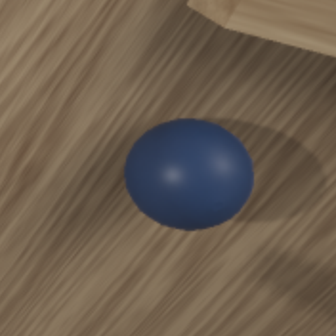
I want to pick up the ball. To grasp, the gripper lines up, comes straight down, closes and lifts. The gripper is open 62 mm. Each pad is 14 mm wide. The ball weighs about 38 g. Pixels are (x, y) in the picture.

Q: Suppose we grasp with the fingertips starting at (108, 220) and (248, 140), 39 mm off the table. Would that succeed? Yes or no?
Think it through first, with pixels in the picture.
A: Way in: clear.
The fingers overlap it by 9 mm from their tips.
They meet a corner or a slope.
That's too steep for friction to hold.
Answer: No
